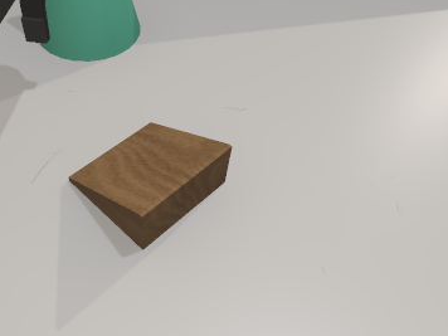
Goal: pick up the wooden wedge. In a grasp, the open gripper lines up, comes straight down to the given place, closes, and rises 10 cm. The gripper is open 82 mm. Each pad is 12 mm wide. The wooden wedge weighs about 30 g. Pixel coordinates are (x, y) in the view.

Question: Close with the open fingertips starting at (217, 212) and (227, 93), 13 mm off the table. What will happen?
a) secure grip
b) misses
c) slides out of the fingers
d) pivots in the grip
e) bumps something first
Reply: c
